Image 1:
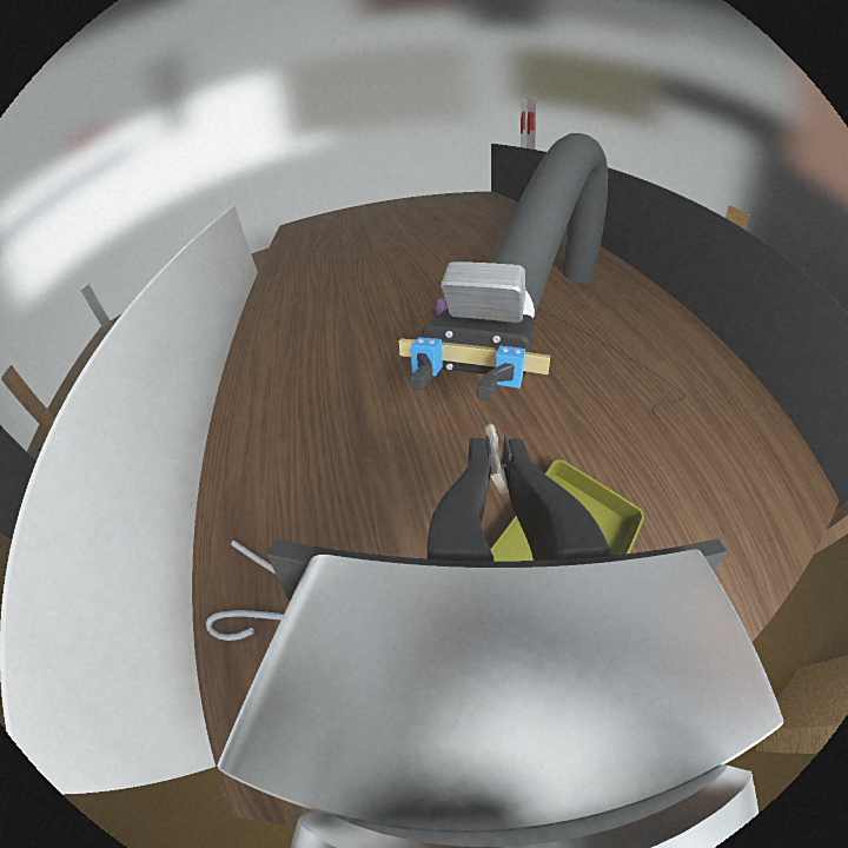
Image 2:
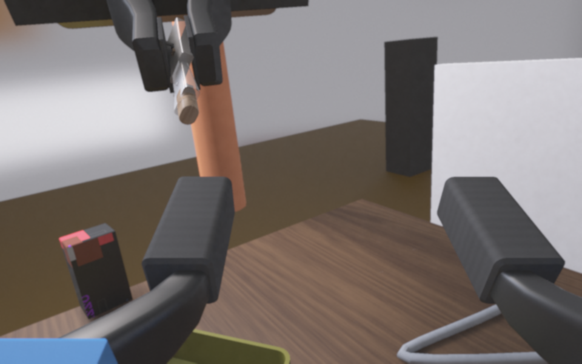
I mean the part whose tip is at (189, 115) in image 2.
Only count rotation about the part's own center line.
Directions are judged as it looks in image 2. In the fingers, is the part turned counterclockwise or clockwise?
clockwise

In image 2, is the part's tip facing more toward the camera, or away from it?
toward

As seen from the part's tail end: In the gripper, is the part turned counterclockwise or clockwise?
counterclockwise

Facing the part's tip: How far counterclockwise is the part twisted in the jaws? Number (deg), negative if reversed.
-29
